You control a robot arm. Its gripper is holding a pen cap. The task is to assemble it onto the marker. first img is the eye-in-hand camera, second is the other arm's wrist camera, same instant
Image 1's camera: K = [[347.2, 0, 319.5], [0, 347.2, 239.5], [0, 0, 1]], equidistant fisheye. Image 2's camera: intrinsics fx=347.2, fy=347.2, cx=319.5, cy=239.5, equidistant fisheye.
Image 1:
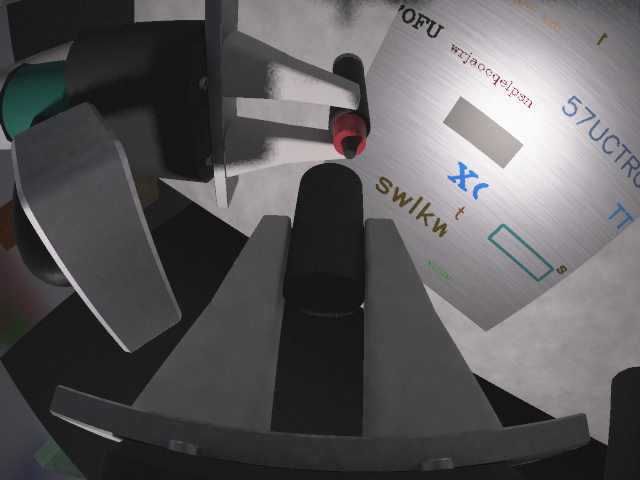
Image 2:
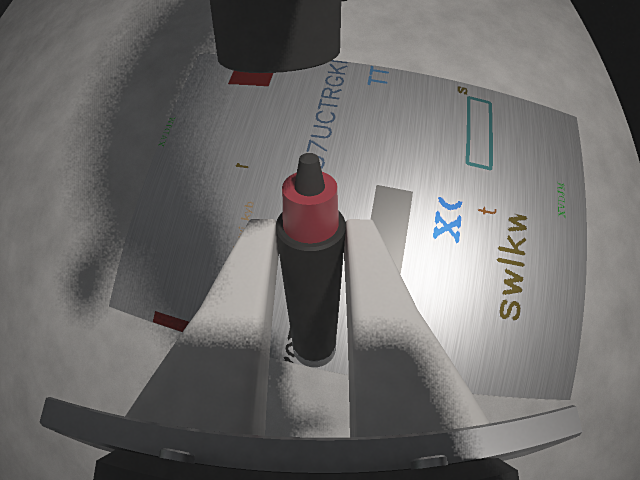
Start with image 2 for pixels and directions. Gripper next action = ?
Move the pen cap 0.0043 m to the right and 0.0059 m further from the camera. Then push it straight on.
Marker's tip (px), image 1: (349, 154)
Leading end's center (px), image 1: (331, 187)
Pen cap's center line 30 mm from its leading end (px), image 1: (325, 273)
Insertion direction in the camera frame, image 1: [0.06, -0.75, 0.66]
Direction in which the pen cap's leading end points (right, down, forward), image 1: [0.07, -0.75, 0.66]
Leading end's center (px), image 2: (278, 52)
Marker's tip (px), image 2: (308, 158)
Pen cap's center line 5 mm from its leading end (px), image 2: (276, 21)
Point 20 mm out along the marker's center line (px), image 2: (306, 61)
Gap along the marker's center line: 0.0237 m
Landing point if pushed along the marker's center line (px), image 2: (287, 177)
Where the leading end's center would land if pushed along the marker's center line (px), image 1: (333, 142)
